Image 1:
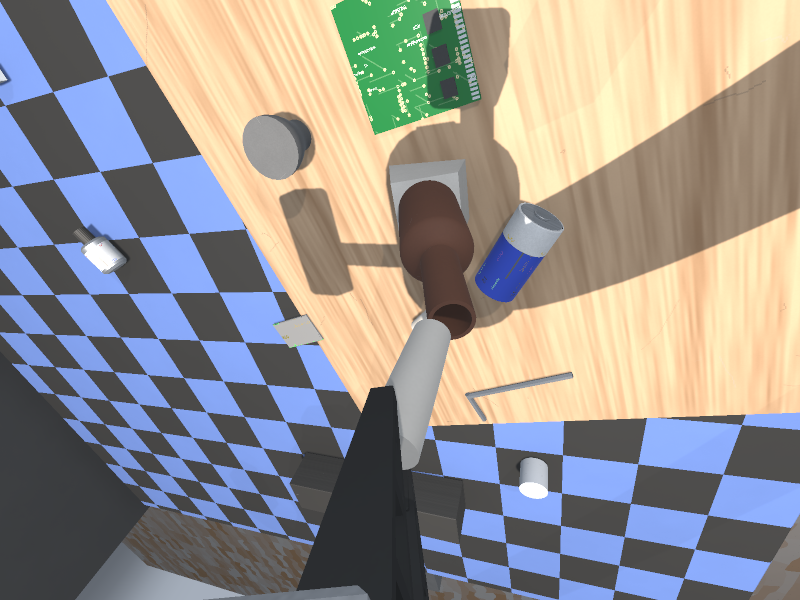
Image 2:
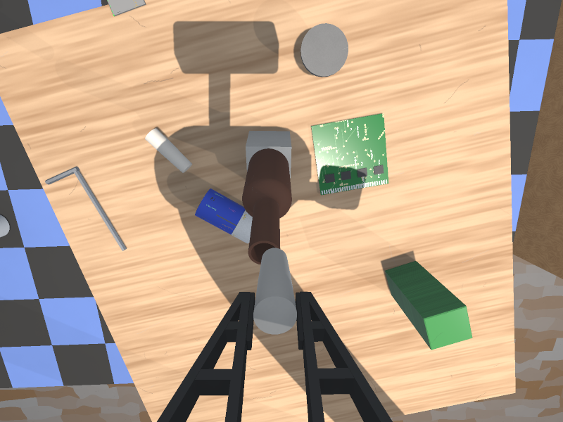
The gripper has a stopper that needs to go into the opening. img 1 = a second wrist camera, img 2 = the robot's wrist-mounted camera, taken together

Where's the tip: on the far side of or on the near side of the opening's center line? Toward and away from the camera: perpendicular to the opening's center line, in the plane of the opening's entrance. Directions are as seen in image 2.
near side
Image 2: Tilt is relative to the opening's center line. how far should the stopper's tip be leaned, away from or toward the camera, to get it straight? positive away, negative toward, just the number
-18°
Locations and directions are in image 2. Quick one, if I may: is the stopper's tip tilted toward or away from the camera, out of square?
Away
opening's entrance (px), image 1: (451, 320)
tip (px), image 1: (431, 334)
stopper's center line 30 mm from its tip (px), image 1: (400, 418)
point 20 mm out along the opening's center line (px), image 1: (461, 364)
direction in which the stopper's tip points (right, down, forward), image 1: [0.29, -0.55, 0.78]
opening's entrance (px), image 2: (264, 253)
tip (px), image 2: (274, 259)
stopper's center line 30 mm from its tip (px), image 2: (275, 299)
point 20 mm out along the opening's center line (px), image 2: (262, 285)
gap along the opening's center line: 11.6 mm
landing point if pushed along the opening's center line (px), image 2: (274, 242)
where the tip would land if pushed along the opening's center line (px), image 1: (428, 310)
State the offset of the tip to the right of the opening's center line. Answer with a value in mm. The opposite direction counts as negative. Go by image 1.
-6.5
